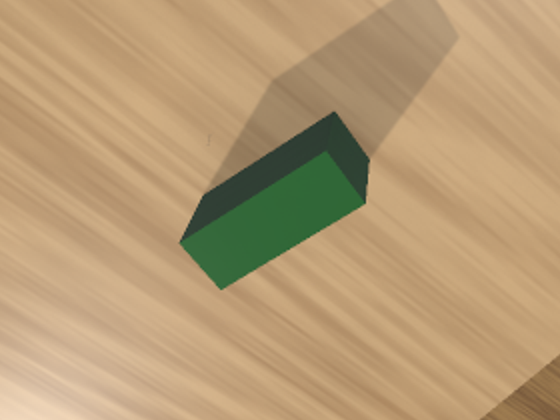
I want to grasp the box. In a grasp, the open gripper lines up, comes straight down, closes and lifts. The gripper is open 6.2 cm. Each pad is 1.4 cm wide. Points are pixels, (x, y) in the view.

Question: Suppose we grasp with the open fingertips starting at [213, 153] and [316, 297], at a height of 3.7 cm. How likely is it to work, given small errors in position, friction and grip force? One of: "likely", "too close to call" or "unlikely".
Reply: too close to call
